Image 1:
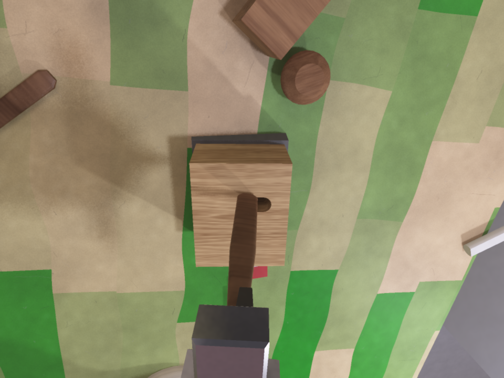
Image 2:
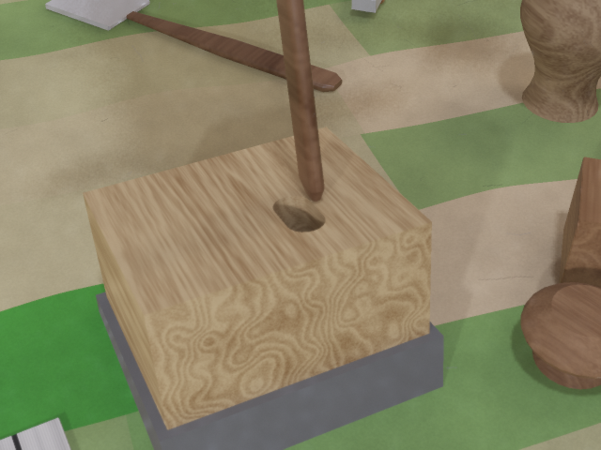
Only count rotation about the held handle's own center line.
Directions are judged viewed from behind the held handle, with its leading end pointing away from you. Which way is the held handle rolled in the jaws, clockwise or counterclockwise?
clockwise
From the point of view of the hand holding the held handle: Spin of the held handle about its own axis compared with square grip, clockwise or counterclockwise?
clockwise
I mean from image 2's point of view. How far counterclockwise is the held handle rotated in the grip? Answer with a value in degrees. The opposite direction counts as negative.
-6
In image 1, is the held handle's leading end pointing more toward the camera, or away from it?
away
